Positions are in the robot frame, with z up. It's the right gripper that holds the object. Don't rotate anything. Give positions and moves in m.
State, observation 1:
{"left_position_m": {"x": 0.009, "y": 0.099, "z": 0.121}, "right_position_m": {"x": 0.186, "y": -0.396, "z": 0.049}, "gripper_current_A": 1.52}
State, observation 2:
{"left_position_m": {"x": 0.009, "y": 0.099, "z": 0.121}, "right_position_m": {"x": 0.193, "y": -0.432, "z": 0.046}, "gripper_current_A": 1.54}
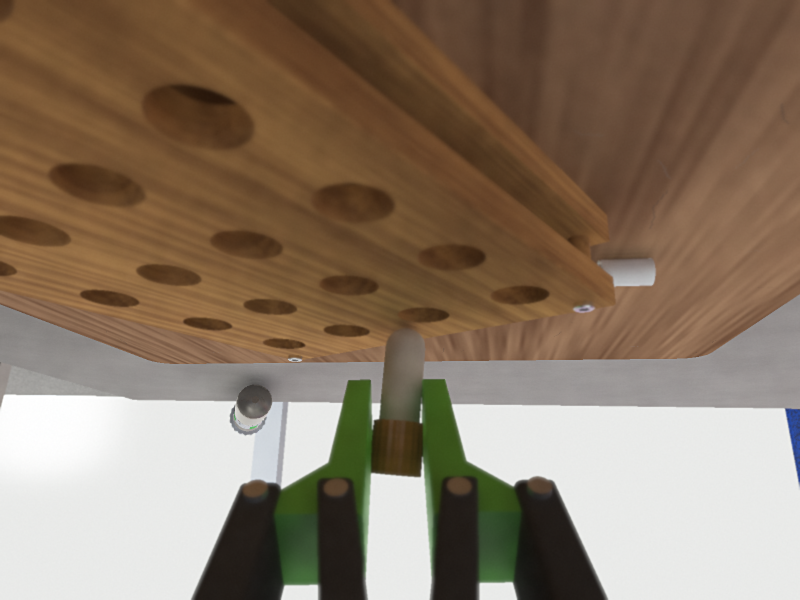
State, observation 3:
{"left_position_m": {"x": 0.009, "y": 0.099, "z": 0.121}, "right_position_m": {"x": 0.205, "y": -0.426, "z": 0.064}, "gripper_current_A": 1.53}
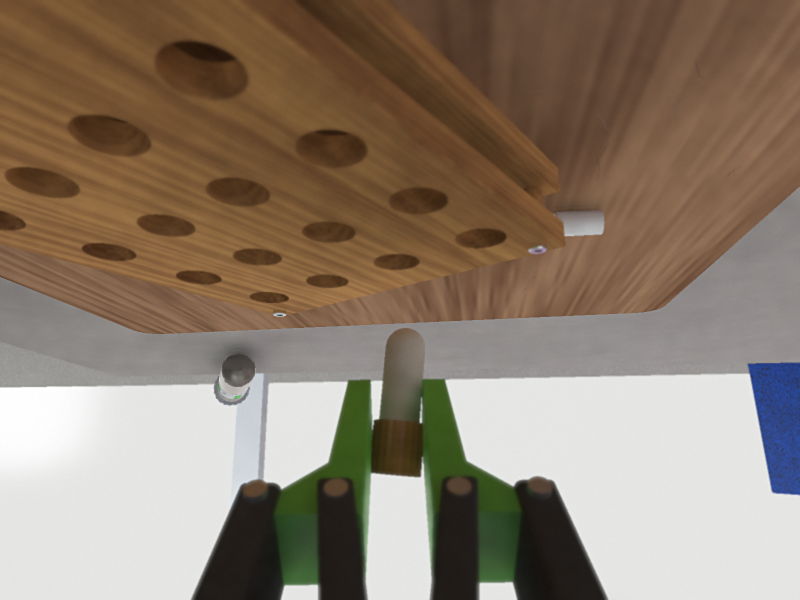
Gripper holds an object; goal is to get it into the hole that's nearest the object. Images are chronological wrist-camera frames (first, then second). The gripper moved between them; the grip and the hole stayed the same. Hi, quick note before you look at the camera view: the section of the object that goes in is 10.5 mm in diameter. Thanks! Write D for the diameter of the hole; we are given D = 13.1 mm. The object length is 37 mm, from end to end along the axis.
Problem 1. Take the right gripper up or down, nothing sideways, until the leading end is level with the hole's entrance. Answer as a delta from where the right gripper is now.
{"x": 0.000, "y": 0.000, "z": -0.020}
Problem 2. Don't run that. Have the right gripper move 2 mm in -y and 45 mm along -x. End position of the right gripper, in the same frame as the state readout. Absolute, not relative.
{"x": 0.160, "y": -0.428, "z": 0.064}
